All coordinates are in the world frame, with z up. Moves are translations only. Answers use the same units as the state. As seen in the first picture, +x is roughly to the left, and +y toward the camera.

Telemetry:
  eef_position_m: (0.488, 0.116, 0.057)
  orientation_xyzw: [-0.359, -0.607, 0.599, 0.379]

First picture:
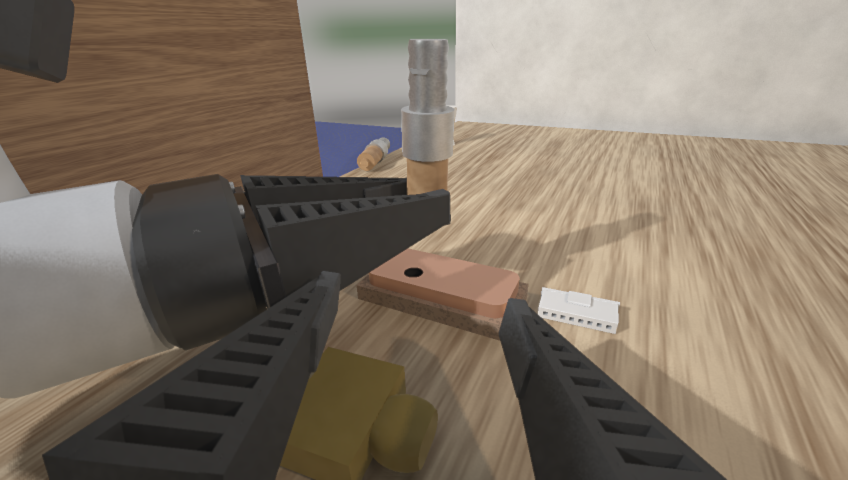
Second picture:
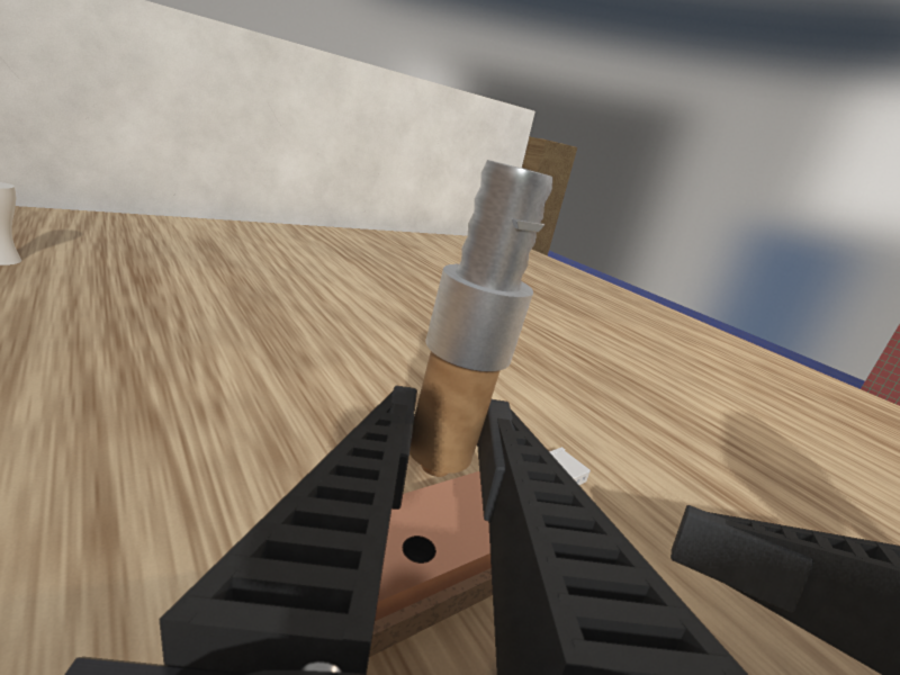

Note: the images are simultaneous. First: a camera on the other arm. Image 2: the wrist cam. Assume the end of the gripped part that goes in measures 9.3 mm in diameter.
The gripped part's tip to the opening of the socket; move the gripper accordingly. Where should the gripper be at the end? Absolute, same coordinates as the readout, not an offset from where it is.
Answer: (0.496, 0.120, 0.033)
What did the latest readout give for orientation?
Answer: [-0.359, -0.607, 0.599, 0.379]
